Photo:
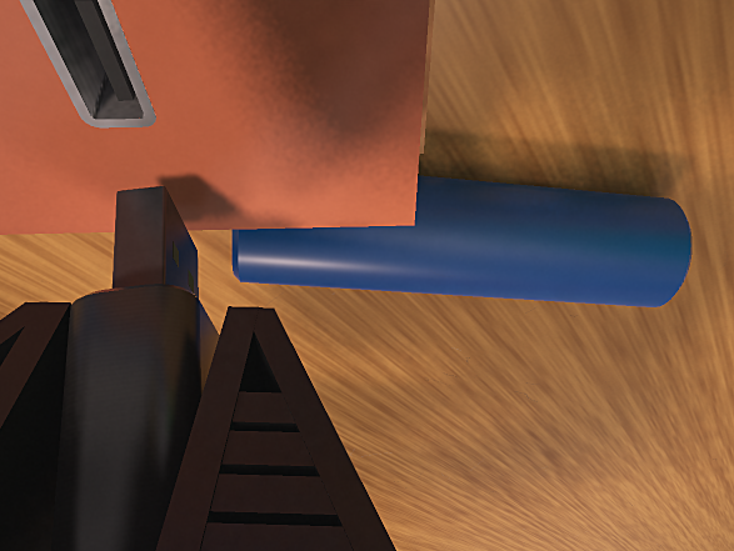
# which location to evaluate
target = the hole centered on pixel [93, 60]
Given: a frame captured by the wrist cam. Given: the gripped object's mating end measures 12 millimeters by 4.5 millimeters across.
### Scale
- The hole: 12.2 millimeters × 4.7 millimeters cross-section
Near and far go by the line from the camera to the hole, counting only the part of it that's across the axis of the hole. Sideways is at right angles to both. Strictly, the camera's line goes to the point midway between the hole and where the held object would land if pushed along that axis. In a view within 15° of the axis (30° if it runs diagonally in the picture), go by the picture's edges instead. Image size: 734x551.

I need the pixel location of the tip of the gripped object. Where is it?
(160, 222)
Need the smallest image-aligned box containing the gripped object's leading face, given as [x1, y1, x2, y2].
[115, 183, 198, 255]
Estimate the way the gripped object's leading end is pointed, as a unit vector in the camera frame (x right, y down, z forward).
[-0.15, -0.89, 0.44]
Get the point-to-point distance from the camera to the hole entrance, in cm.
6.1 cm
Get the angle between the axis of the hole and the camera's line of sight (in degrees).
42°
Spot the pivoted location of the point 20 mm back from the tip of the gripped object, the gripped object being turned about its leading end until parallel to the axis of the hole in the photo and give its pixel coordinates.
(123, 408)
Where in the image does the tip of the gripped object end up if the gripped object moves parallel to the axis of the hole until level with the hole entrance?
(166, 194)
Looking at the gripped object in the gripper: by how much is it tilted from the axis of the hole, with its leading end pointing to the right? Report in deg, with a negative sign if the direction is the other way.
-9
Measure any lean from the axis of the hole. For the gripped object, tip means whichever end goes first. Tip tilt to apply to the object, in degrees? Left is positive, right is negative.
-9°
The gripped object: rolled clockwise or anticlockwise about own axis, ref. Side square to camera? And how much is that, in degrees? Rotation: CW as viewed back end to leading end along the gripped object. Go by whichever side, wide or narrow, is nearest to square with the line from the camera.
Anticlockwise, 17°
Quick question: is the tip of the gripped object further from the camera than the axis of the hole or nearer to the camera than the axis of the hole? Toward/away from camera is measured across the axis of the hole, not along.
Further
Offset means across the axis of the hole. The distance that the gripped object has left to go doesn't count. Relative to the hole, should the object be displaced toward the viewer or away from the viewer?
Toward the viewer
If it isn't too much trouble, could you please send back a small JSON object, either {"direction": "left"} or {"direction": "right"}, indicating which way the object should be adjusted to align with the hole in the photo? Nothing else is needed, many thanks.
{"direction": "left"}
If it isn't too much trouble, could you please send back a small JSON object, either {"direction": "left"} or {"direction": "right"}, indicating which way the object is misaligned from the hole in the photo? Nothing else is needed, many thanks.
{"direction": "right"}
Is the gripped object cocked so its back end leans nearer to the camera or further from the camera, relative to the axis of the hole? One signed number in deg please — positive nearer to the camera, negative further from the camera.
-2
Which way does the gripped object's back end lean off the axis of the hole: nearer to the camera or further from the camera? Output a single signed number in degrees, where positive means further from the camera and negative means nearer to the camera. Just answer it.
+2
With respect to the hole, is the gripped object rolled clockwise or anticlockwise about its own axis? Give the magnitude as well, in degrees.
0°
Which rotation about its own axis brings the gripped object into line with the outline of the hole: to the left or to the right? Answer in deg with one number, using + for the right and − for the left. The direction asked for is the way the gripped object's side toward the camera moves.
0
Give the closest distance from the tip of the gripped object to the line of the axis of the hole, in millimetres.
16 mm
